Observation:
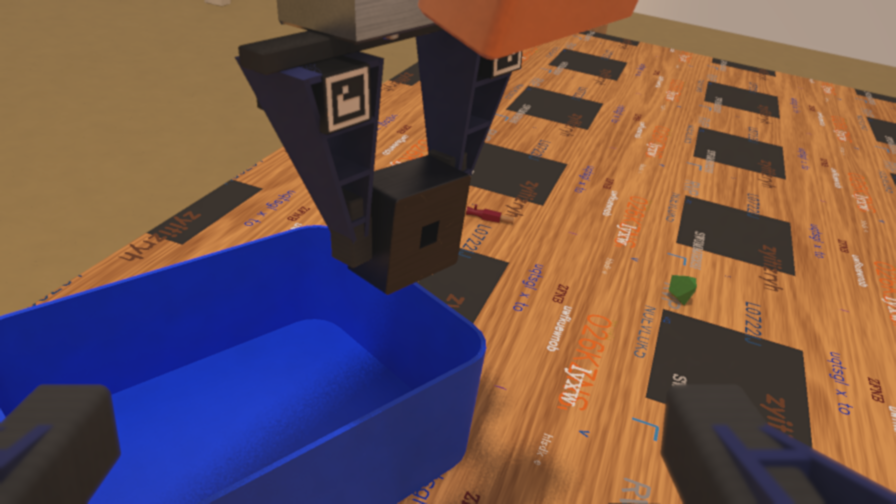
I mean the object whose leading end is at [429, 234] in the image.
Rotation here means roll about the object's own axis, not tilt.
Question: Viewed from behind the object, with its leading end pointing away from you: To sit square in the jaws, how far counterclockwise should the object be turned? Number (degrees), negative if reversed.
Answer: -4
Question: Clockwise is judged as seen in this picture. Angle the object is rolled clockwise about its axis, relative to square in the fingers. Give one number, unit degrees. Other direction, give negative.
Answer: +4
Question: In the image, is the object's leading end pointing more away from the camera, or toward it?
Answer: Toward
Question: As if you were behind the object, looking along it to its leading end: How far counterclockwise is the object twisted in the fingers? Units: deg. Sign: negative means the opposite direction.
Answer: +4
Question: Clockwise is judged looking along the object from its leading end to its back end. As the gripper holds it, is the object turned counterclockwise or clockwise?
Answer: Clockwise
